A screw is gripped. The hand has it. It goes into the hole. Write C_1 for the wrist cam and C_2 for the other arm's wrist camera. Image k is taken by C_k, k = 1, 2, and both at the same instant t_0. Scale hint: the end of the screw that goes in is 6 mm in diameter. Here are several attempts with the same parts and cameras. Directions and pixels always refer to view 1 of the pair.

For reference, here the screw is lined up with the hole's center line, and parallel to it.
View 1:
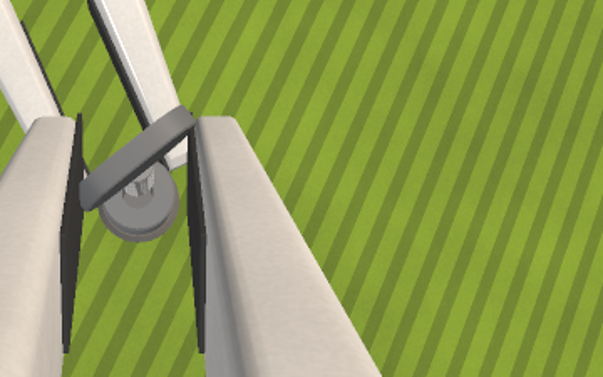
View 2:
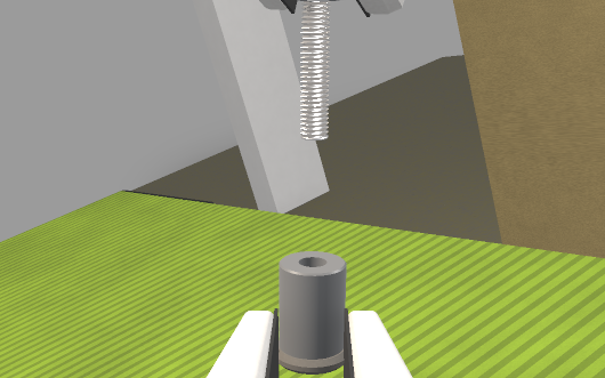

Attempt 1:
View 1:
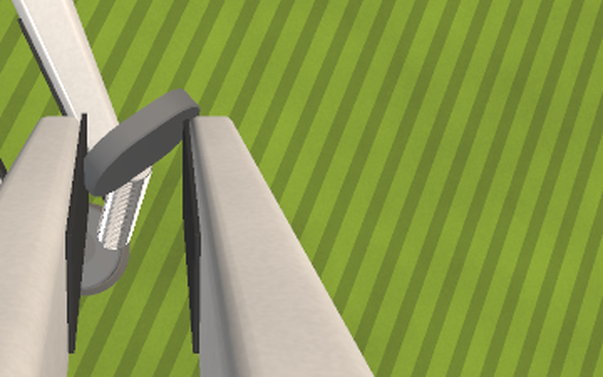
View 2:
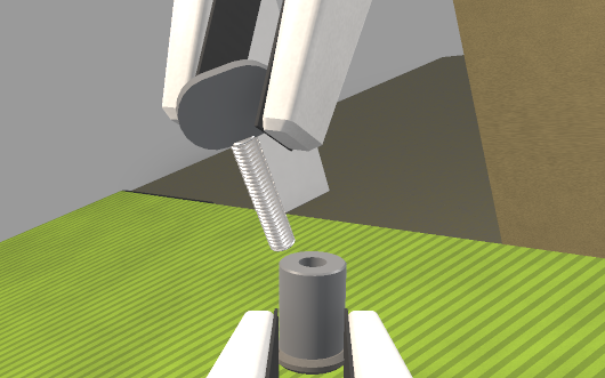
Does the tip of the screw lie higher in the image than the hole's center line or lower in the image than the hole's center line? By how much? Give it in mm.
Higher, 2 mm

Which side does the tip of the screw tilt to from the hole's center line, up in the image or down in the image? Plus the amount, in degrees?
Down, 21.6°

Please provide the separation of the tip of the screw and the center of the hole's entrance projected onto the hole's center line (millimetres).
4 mm

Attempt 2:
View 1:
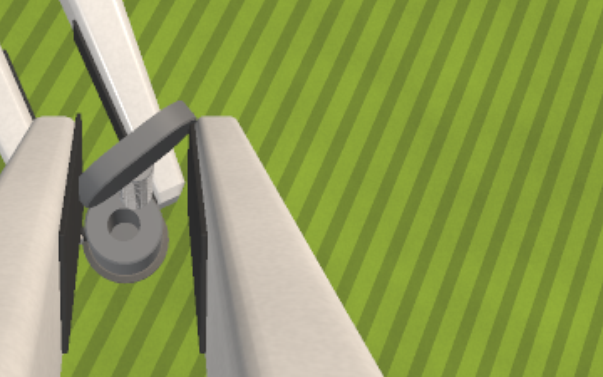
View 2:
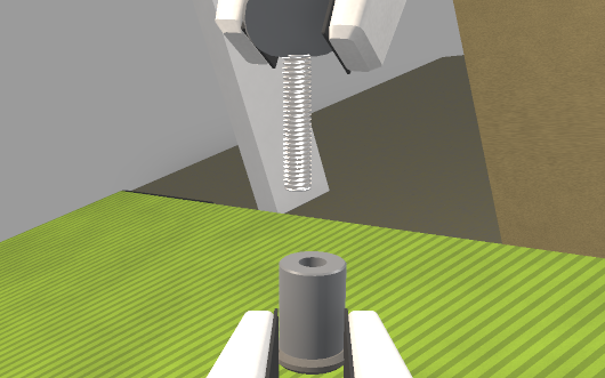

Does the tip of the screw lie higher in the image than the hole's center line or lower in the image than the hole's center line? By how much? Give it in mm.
Higher, 3 mm

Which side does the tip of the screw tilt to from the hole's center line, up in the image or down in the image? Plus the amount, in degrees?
Down, 0.1°

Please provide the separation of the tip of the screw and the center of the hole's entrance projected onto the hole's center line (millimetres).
17 mm
